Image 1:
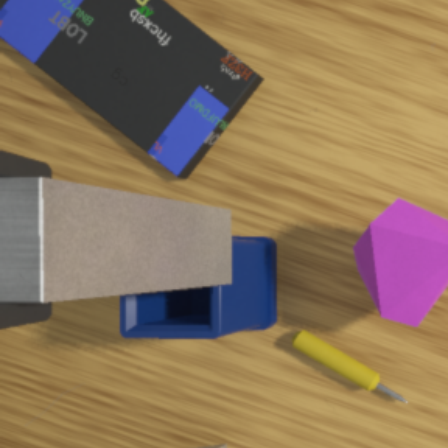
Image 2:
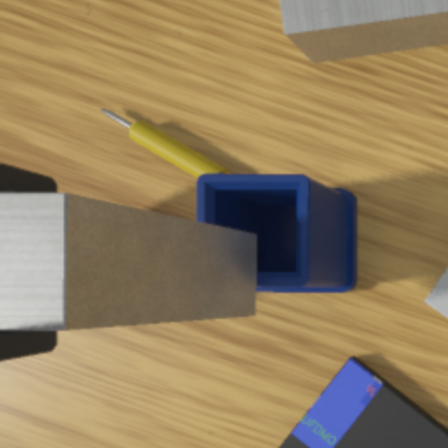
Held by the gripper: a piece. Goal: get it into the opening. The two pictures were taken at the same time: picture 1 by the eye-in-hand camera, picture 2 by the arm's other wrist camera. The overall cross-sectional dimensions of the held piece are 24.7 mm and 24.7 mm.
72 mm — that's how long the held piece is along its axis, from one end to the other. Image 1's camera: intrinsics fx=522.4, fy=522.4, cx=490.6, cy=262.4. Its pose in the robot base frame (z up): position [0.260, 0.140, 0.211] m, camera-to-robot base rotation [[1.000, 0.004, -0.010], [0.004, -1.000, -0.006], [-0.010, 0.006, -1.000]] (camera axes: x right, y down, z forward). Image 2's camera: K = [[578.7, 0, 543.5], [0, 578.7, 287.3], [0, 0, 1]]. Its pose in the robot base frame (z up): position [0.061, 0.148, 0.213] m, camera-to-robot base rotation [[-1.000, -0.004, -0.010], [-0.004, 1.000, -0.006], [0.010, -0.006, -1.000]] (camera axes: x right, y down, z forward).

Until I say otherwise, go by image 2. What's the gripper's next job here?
Move the piece 15.1 mm toward the top of the picture and 8.3 mm toward the viewer. Then slide it straight in.
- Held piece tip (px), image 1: (195, 246)
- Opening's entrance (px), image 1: (169, 288)
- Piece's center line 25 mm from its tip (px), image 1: (144, 245)
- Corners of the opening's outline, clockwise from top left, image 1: (132, 250), (206, 250), (206, 325), (132, 325)
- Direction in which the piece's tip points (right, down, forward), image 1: [0.02, -0.01, 1.00]
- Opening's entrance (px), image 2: (252, 229)
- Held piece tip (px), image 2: (215, 275)
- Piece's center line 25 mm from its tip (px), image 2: (163, 271)
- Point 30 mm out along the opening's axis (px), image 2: (194, 217)
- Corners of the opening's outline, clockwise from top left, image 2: (210, 188), (294, 188), (293, 271), (210, 271)
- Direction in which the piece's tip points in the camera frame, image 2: [-0.02, 0.01, 1.00]
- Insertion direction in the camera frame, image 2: [-0.01, 0.01, 1.00]
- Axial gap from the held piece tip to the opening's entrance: 2.0 mm
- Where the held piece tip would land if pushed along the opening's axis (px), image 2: (219, 275)
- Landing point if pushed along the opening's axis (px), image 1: (198, 246)
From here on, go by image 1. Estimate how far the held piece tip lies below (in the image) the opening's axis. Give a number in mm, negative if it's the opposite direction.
-13.7
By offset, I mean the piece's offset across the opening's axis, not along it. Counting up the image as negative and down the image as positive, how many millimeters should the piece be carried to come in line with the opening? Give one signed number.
+13.7 mm
